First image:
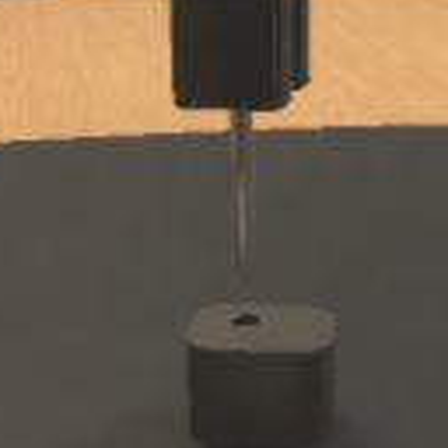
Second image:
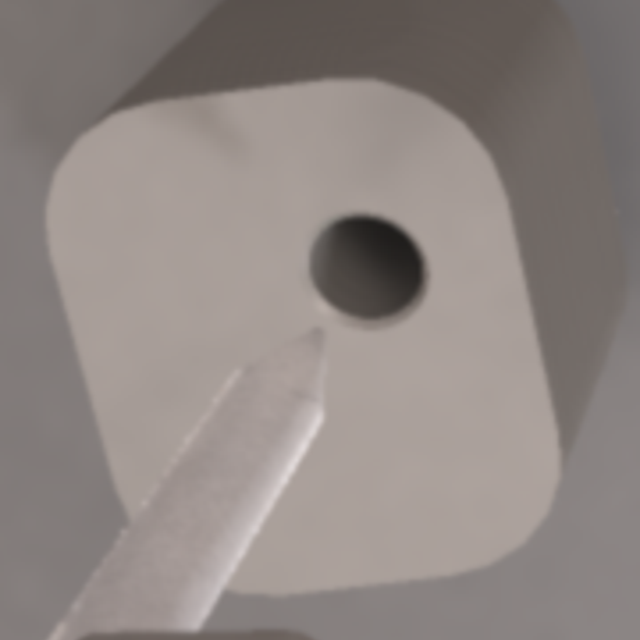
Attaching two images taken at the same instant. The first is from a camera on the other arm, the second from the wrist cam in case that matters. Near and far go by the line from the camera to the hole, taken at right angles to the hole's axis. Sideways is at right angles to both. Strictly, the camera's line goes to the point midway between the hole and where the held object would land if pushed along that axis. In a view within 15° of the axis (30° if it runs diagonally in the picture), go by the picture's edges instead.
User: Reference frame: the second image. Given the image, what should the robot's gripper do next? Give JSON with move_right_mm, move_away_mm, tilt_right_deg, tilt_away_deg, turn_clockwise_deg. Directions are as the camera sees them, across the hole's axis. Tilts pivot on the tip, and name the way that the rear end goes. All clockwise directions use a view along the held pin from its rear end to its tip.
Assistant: {"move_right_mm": 0.3, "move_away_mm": 0.3, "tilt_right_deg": 0, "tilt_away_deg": 0, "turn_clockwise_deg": 0}

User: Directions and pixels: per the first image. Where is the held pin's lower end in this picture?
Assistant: (242, 284)

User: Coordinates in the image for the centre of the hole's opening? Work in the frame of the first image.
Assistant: (244, 319)

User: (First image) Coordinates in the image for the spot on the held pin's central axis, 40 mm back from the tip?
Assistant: (241, 121)

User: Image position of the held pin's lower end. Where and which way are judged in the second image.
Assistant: (318, 333)

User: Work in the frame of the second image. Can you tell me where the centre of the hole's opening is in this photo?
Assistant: (364, 271)

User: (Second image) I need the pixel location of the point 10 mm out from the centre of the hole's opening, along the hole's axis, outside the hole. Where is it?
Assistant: (315, 347)

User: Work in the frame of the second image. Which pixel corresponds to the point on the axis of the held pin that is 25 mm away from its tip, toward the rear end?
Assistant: (161, 578)

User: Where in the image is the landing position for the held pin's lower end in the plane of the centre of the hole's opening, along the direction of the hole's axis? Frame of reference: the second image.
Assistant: (362, 265)

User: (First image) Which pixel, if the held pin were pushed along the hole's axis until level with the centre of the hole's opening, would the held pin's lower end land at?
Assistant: (243, 319)

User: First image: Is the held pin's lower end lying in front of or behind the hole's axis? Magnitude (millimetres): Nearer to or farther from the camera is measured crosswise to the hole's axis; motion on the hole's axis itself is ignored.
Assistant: behind, 0.1 mm
